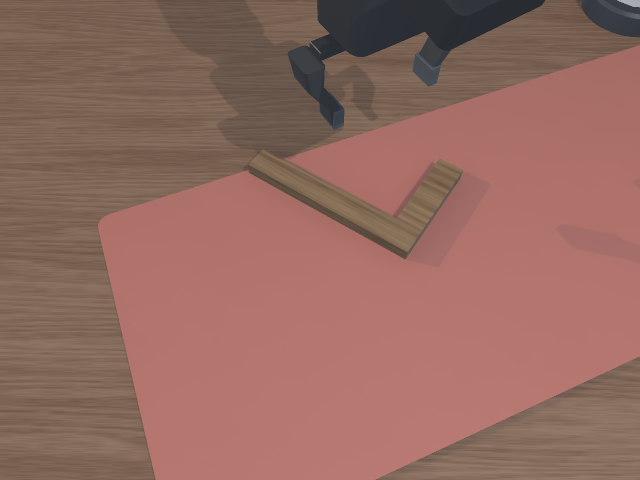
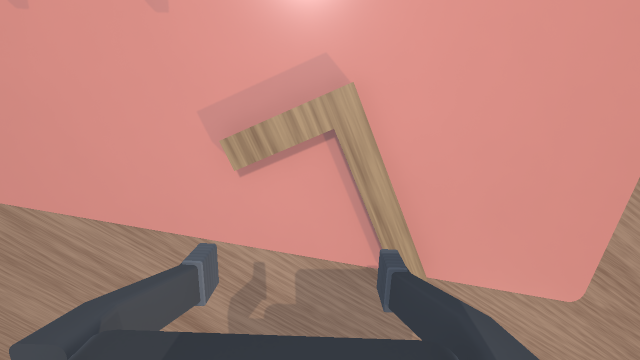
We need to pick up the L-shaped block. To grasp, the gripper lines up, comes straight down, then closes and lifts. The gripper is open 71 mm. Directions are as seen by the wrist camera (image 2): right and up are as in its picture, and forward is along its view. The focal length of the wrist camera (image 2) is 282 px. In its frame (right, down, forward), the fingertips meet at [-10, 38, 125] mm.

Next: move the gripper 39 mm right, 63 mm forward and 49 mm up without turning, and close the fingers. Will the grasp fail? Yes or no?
No
